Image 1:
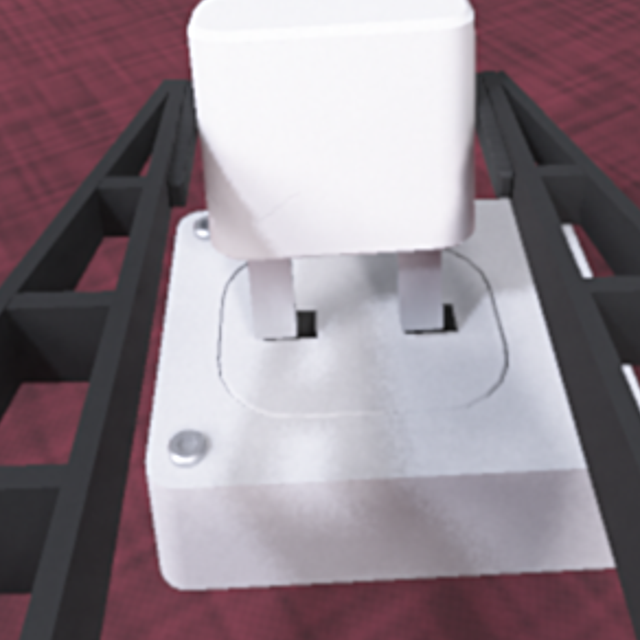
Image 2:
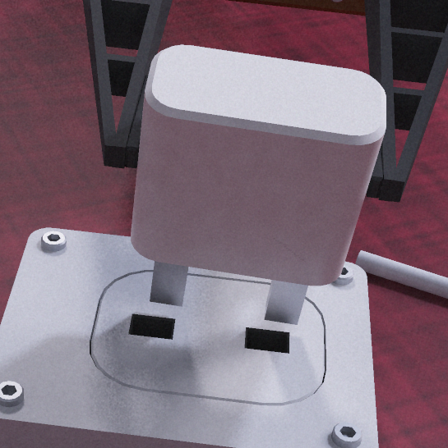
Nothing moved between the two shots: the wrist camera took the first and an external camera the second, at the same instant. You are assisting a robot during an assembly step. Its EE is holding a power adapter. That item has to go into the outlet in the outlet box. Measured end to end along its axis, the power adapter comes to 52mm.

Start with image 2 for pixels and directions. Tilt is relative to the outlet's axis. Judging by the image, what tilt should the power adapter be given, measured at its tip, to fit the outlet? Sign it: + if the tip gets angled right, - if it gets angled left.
2°
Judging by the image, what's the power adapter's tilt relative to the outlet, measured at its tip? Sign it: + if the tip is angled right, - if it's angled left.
-2°
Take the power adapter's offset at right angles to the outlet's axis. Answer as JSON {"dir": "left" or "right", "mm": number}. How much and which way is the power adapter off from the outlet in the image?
{"dir": "right", "mm": 2.0}
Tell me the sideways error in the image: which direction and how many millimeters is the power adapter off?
Right, 2.0 mm
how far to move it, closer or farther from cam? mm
closer, 4.4 mm
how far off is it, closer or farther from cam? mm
farther, 4.4 mm
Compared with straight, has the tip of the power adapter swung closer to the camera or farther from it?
farther
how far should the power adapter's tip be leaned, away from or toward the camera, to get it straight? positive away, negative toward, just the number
-8°
